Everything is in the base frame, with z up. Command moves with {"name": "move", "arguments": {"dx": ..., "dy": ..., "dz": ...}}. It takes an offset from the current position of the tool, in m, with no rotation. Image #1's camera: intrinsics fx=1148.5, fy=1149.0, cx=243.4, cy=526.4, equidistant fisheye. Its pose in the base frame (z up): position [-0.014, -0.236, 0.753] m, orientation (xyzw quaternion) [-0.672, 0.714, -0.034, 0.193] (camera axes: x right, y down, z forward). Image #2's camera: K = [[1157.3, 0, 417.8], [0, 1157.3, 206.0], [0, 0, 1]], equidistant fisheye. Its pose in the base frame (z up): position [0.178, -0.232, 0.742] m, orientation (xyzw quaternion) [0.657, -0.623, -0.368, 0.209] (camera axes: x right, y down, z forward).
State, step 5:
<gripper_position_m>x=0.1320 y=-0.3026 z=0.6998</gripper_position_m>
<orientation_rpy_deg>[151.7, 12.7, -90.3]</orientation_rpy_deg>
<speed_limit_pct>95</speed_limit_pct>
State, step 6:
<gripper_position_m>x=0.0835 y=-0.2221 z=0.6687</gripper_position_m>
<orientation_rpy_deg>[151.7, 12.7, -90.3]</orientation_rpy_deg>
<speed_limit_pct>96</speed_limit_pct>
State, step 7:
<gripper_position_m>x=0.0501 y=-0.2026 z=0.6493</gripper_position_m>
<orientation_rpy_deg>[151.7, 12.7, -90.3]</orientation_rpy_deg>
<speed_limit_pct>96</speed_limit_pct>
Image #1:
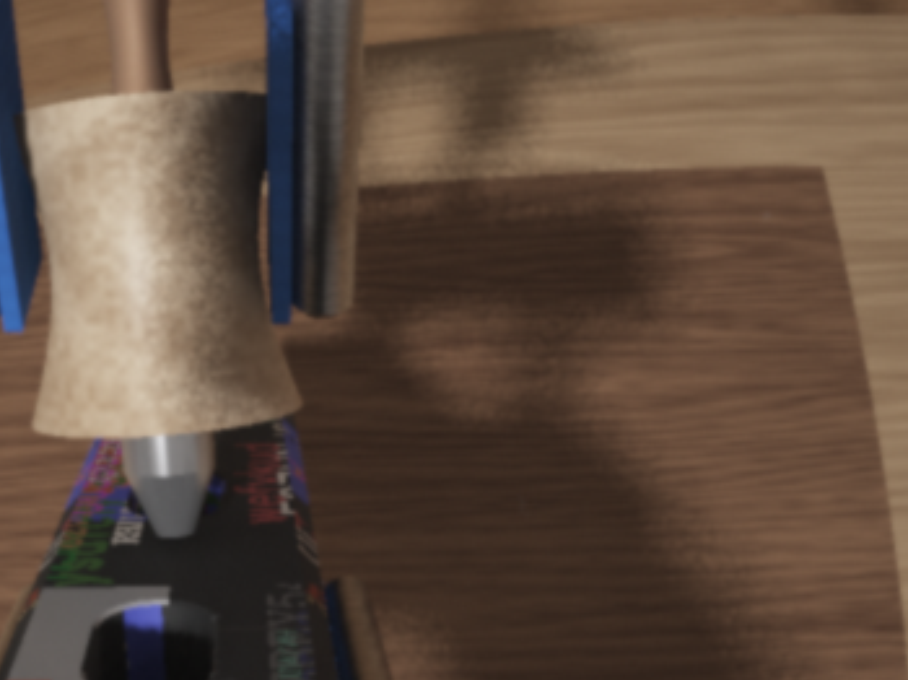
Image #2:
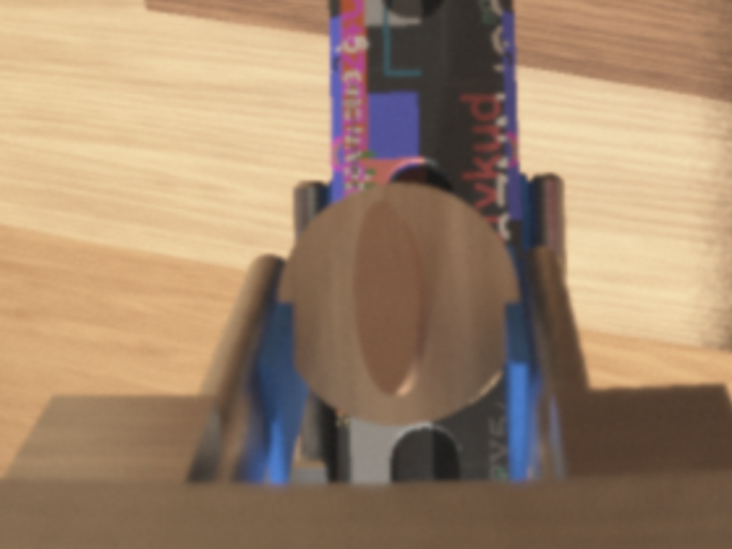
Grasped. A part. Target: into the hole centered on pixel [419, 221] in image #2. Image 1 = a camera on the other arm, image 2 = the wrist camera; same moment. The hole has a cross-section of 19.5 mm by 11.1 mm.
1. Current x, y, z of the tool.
x=0.0501 y=-0.2026 z=0.6493

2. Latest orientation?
[151.7, 12.7, -90.3]

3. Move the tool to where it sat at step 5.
{"name": "move", "arguments": {"dx": 0.0819, "dy": -0.1000, "dz": 0.0505}}

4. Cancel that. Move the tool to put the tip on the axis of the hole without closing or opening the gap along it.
{"name": "move", "arguments": {"dx": 0.0102, "dy": 0.0036, "dz": -0.0120}}
